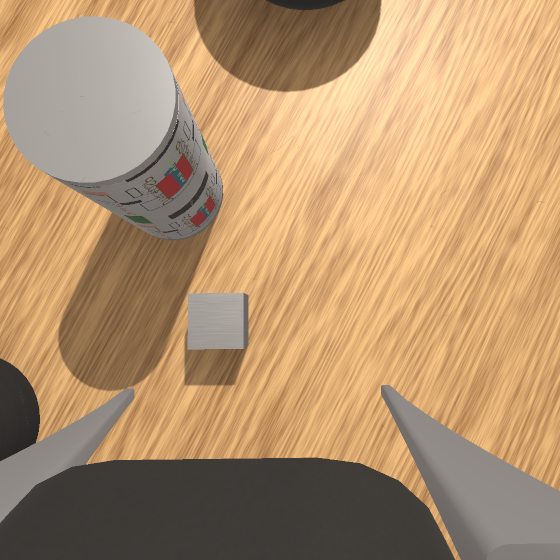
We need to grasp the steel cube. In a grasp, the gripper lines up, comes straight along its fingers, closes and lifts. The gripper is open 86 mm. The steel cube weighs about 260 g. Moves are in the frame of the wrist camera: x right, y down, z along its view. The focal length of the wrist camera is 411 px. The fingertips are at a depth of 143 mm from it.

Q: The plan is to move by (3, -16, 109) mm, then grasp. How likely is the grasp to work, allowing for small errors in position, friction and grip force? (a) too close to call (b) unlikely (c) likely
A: b
